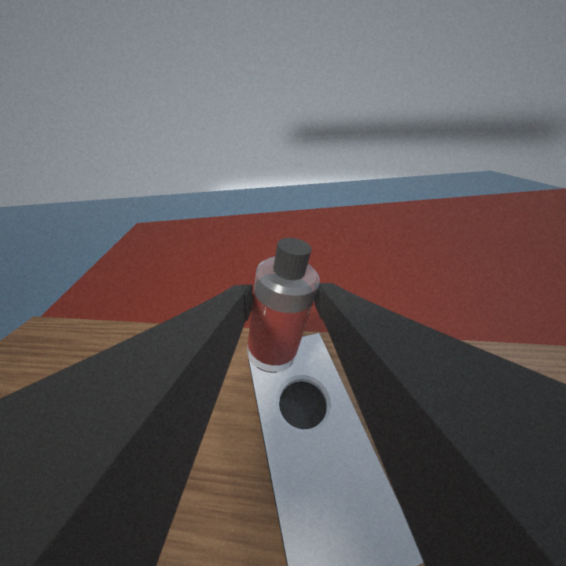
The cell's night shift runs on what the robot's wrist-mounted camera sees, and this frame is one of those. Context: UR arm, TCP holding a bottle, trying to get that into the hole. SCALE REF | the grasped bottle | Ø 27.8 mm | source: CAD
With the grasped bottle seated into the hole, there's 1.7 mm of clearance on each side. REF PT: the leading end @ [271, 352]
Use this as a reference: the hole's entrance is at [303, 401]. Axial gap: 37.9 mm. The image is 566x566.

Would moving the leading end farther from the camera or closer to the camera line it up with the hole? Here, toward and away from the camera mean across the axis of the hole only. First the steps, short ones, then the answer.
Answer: Leading end at [271, 352], hole at [303, 401]
Gap along the axis ≈ 37.9 mm
Pushed straight in, it lands at [273, 382]
Its miss has a component of 17.7 px farther from the camera
Scale that way ≈ 1.53 px/mm
Offset = 17.7 / 1.53 = 11.6 mm
Final answer: closer
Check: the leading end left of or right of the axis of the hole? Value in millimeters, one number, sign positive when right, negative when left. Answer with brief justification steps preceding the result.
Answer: Leading end at [271, 352], hole at [303, 401]
Gap along the axis ≈ 37.9 mm
Pushed straight in, it lands at [273, 382]
Its miss has a component of 29.6 px left
Scale that way ≈ 1.52 px/mm
Offset = 29.6 / 1.52 = 19.5 mm
Final answer: -19.5
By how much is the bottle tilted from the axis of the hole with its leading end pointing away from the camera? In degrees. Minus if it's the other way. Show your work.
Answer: If it were straight, the bottle would be seen about 31° from end-on
It's seen about 37° from end-on
Its back end leans 37 - 31 = 6° farther from the camera, so its leading end points closer to the camera
Final answer: -6
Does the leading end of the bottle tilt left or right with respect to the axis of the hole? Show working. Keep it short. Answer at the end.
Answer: Leading end at [271, 352]
50 mm back along its center line: [286, 284]
If it were straight, that would be at [266, 290]
The difference has a component of 19.6 px right
At about 2.28 px/mm, that's 19.6 / 2.28 = 8.6 mm
Its back end leans asin(8.6 / 50) = 10° that way, so its leading end points left
Final answer: left
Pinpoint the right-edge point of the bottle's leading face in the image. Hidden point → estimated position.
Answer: [291, 355]
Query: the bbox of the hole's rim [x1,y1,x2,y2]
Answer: [279, 377, 327, 428]
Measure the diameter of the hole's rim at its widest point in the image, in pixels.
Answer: 51 px
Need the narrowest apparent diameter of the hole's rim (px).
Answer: 48 px
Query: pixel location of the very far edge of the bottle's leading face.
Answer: [272, 336]
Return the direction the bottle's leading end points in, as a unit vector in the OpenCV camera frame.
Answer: [-0.16, 0.78, 0.60]
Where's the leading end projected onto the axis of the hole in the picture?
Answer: [306, 372]
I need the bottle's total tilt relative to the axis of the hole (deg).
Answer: 11 degrees
